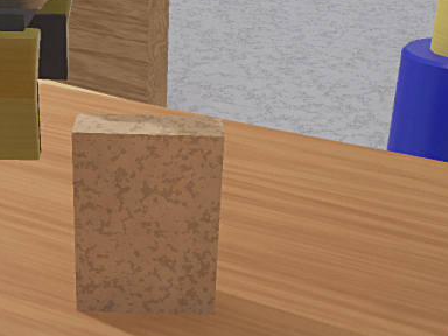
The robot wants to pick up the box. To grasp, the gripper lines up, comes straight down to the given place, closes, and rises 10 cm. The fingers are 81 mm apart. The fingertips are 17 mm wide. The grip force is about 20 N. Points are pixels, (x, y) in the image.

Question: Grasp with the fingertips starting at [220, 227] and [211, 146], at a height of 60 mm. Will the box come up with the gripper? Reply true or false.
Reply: true
